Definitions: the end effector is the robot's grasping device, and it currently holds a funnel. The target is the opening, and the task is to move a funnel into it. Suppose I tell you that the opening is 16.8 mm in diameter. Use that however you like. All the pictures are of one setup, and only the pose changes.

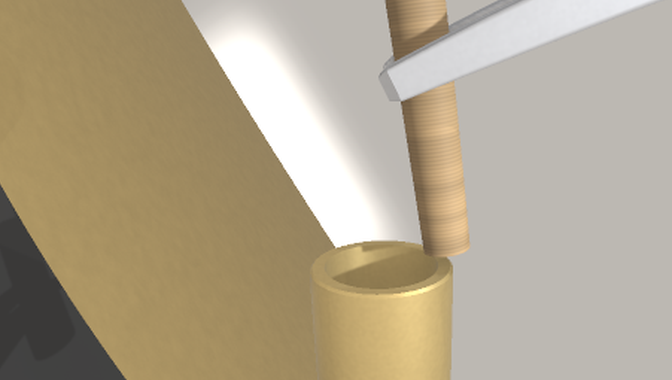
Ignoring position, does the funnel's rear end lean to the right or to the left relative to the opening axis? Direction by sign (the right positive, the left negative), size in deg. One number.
-7

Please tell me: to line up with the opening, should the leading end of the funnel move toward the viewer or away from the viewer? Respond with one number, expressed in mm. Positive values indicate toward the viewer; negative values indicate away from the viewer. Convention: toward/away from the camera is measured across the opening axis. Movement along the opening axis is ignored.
0
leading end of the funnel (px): (446,248)

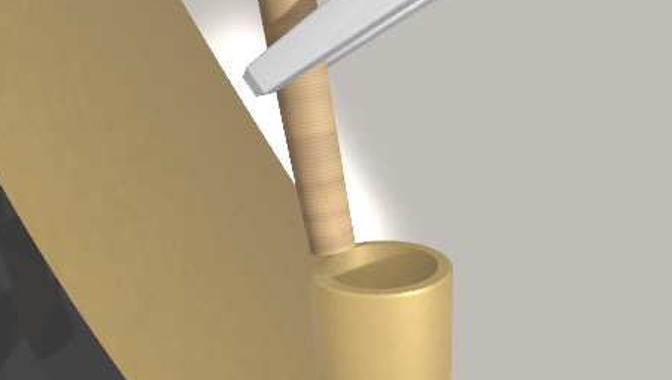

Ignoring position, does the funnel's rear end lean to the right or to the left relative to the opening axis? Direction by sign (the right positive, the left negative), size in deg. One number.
-9

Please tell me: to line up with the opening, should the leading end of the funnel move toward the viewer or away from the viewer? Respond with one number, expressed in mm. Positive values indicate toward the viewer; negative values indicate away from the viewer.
1
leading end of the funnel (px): (333,248)

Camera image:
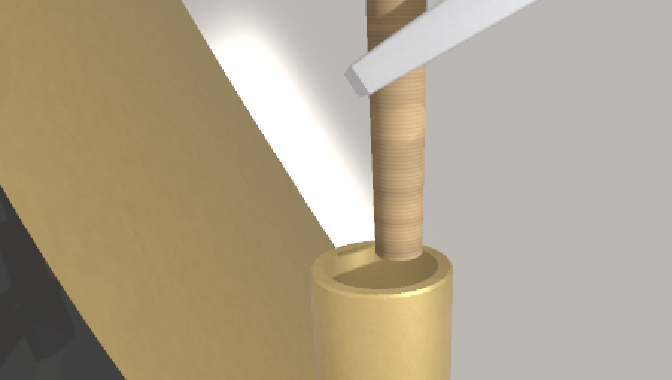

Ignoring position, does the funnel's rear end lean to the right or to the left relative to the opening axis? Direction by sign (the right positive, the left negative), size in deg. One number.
0

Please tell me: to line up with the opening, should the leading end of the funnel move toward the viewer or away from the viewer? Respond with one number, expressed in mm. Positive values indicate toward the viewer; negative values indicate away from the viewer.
0
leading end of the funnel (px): (398,252)

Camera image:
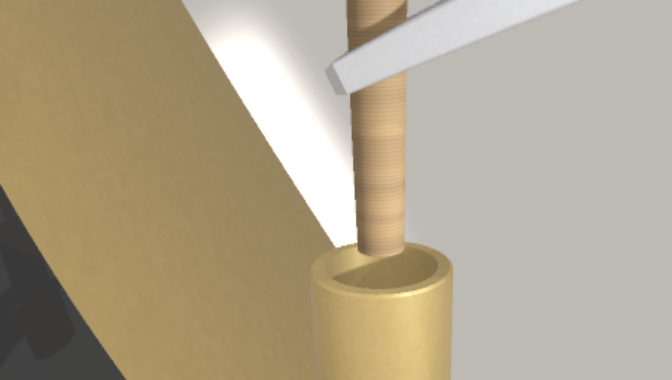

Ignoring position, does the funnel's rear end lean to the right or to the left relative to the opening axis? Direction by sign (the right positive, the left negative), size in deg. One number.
0

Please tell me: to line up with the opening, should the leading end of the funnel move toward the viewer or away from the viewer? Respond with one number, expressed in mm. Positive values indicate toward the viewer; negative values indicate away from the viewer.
0
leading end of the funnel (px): (380,248)

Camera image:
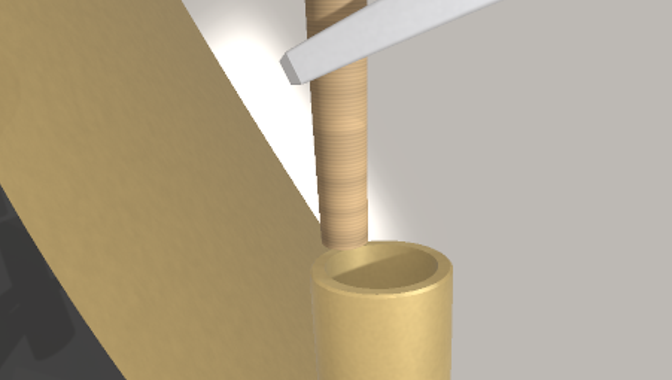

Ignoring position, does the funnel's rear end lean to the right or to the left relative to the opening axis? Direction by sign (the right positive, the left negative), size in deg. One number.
0

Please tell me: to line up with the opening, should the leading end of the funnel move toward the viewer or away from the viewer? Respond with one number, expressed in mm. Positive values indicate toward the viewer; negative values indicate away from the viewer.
1
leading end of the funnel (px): (344,240)

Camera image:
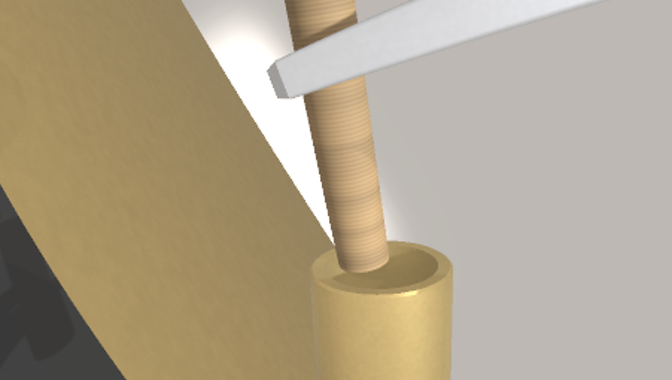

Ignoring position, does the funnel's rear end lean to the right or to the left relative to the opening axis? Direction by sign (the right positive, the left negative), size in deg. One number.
-7

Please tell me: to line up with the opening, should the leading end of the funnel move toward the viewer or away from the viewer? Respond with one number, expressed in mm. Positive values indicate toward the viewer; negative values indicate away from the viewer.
-9
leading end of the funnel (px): (364,260)

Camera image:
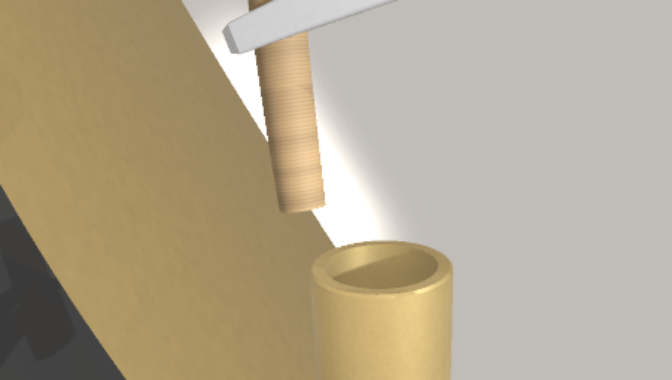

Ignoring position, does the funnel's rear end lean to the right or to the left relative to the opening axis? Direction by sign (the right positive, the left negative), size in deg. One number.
-6
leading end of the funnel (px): (302,207)

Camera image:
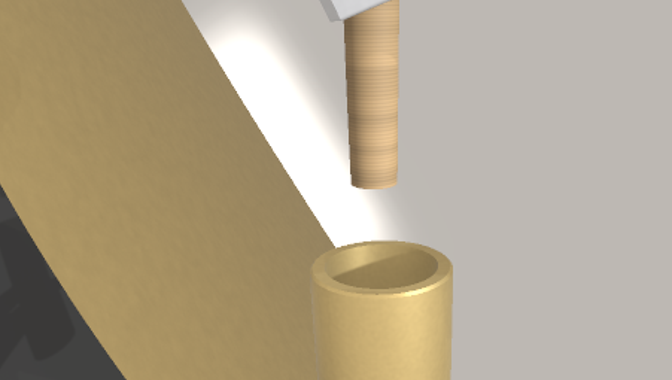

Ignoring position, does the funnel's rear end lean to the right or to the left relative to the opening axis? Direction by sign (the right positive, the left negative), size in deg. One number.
0

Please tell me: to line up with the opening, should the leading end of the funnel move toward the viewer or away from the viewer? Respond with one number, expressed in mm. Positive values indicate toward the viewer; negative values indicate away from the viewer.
3
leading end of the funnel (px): (374,182)
